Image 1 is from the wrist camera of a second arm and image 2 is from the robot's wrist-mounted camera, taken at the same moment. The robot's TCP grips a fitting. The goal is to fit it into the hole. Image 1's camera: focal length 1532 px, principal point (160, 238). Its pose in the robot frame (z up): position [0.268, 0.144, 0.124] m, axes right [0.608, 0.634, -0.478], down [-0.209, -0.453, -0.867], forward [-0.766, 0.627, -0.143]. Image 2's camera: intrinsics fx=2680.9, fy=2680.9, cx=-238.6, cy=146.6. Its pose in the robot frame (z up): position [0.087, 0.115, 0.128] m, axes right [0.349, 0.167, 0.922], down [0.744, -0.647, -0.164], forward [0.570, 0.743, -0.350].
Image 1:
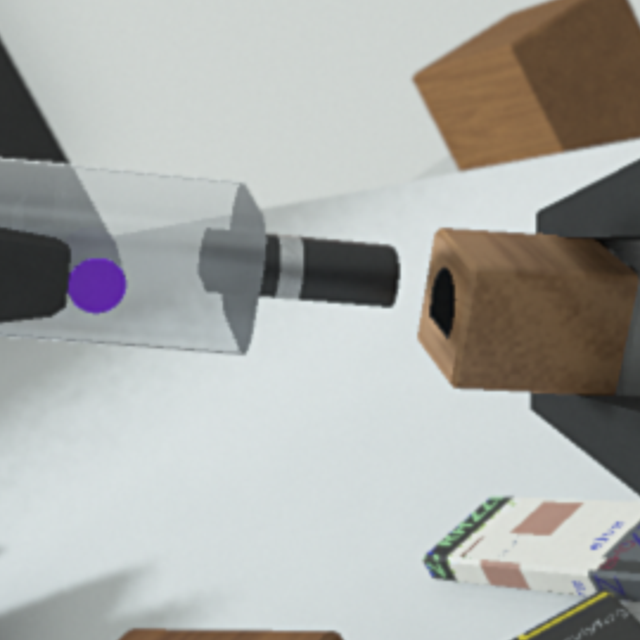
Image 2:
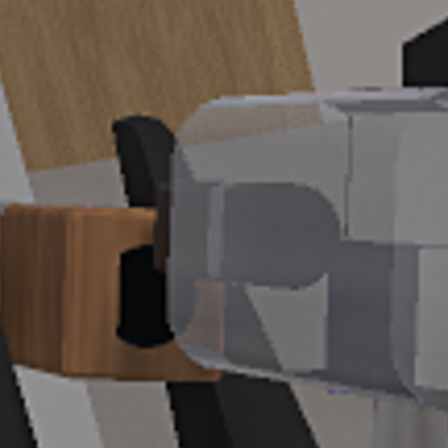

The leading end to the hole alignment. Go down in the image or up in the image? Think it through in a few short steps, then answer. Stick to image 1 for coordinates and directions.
Leading end at (389, 279), hole at (442, 306)
Gap along the axis ≈ 3.1 mm
Pushed straight in, it lands at (428, 281)
Its miss has a component of 23.2 px up in the image
Scale that way ≈ 12.87 px/mm
Offset = 23.2 / 12.87 = 1.8 mm
=> down
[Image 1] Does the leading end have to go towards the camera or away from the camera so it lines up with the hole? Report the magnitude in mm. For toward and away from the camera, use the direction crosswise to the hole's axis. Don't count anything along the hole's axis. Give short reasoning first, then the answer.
Image 1: leading end at (389, 279), hole at (442, 306)
Image 2: leading end at (178, 228), hole at (148, 296)
Let g be the gap along the axis, d the offset away from image 1's camera, and s the offset downward in image 1
s ≈ -1.8 mm
In image 1 it looks 4.2 mm out along the axis: 0.95 g + 0.32 d = 4.2
In image 2 it looks -4.1 mm across the axis (down is positive): -0.9 d + 0.44 s = -4.1
Solving: g = 3.2 mm, d = 3.7 mm
=> towards, 3.7 mm
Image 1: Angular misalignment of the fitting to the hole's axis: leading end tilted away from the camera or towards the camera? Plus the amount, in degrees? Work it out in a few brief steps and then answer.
If it were straight, the fitting would be seen about 73° from end-on
It's seen about 73° from end-on
Its back end leans 73 - 73 = 0°
=> 0°
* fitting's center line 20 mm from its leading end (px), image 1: (138, 257)
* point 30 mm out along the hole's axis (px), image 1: (51, 283)
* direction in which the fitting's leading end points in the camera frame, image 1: [0.98, 0.09, 0.15]
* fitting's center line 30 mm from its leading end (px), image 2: (437, 246)
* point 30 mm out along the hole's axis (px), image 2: (378, 331)
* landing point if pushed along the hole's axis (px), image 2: (158, 226)
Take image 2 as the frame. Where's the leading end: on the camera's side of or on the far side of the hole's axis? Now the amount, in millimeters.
far side, 0.1 mm
